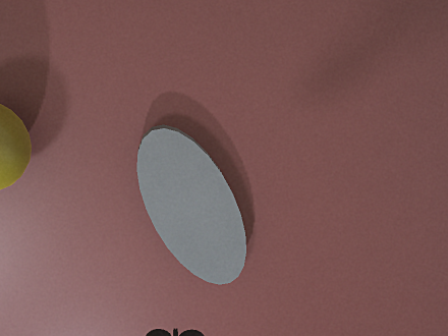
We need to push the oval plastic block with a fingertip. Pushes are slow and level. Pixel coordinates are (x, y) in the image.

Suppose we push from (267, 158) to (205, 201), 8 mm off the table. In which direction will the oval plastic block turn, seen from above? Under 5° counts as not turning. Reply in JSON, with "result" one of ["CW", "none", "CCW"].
{"result": "none"}
